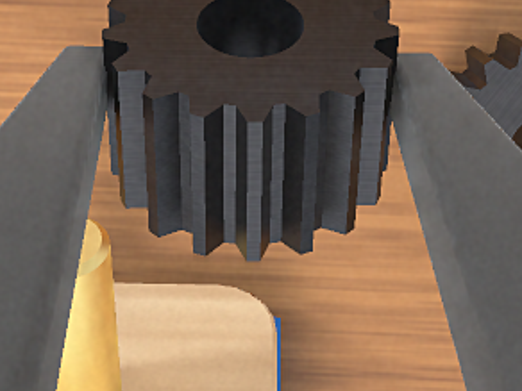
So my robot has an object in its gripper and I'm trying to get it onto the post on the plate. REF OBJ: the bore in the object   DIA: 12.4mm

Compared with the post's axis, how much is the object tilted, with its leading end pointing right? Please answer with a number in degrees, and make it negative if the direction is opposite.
-0.3
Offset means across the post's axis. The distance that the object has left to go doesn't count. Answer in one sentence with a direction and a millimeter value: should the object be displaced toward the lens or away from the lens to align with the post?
It should be displaced 10.2 mm away from the lens.
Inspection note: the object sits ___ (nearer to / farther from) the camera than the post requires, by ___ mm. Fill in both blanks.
Nearer to, 10.2 mm
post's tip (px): (65, 240)
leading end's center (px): (248, 159)
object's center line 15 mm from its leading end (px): (249, 65)
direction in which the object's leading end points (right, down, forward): [0.00, 0.80, 0.60]
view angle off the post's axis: 44.2 degrees
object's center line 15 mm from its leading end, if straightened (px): (249, 65)
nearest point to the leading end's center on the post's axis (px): (52, 116)
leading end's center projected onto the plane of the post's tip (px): (248, 284)
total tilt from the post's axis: 0.3 degrees
